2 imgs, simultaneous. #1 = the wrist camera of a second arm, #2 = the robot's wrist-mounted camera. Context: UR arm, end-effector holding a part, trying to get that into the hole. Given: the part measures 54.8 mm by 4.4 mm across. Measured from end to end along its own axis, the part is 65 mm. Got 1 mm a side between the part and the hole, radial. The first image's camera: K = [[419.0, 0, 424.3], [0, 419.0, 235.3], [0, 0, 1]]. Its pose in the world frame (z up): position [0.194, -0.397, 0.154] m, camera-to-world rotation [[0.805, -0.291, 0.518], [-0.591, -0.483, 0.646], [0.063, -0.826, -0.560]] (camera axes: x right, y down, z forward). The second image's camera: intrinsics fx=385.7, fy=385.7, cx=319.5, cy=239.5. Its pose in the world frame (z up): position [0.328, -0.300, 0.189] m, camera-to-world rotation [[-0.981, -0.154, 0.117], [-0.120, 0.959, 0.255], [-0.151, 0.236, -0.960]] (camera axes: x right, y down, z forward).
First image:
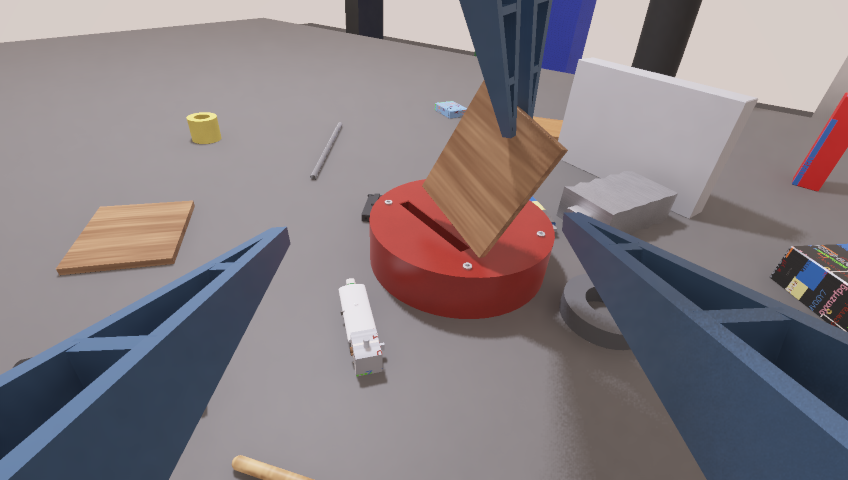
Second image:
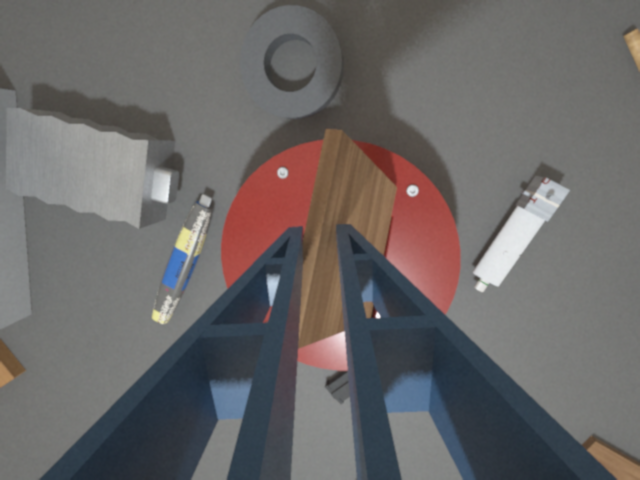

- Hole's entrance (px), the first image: x=432, y=223
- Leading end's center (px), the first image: x=451, y=219
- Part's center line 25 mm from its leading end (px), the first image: x=476, y=183
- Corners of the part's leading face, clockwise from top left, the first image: x=421, y=186, x=427, y=186, x=484, y=257, x=478, y=258
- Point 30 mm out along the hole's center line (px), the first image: x=436, y=175
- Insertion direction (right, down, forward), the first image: [-0.06, 0.83, 0.56]
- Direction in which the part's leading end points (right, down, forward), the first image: [-0.45, 0.71, 0.54]
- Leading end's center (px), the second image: x=378, y=253
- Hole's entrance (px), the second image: x=374, y=279
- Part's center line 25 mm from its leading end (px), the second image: x=359, y=249
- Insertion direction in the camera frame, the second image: [0.15, -0.24, 0.96]
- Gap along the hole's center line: 10 mm
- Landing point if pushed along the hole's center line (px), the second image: x=378, y=247
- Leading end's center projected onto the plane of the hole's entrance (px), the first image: x=449, y=236
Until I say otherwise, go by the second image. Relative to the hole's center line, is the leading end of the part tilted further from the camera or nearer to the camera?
Further
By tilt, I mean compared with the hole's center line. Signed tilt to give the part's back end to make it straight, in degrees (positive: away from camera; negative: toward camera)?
+19°
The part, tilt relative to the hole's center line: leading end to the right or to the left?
Right
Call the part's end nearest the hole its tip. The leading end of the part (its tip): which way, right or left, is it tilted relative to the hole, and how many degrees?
Right, 15°
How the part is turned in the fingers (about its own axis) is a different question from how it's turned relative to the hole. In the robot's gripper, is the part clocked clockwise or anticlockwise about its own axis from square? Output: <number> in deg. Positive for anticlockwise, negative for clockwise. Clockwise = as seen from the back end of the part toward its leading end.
-16
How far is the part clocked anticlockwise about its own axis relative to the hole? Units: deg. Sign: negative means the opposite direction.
0
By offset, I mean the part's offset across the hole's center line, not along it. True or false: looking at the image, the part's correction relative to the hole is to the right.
False
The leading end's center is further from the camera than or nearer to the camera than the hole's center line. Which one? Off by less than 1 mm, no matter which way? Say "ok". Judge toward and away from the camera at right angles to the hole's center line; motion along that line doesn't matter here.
Nearer
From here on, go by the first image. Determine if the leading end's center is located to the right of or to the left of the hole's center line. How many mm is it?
10 mm right
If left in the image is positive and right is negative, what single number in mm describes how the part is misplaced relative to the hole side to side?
-10 mm
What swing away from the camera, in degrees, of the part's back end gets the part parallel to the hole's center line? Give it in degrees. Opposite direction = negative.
+1
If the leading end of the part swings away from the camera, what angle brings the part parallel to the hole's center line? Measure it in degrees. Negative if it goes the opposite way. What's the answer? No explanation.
-1
